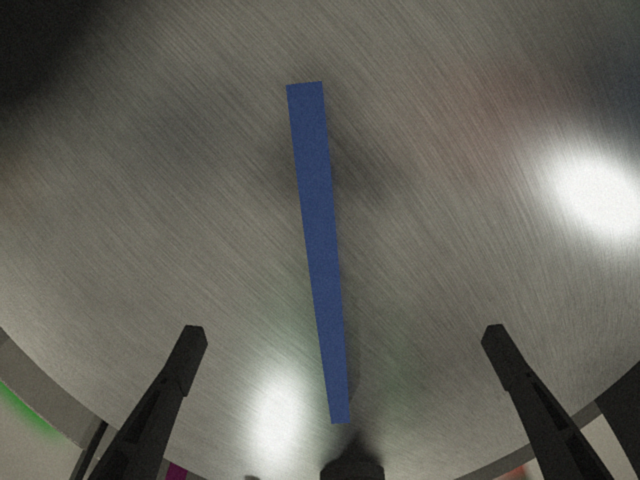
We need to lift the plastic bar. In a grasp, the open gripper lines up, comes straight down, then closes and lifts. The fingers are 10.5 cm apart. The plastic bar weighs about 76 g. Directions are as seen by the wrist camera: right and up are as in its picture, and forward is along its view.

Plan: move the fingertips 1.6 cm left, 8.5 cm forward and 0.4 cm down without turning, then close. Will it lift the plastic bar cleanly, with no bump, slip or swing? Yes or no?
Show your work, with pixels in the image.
Open fingertips: [229, 300] and [393, 303]
Their height above the table: 1.0 cm
Way in: clear.
The fingers overlap it by 1.0 cm from their tips.
Width at the pads: 1.6 cm
Once gripped, the pads press on it about 5° from head-on.
Weight: about 76 g
Center of mass: [328, 305], 0.1 cm horizontally from the middle of where it's gripped
The pads can hold that.
Answer: Yes
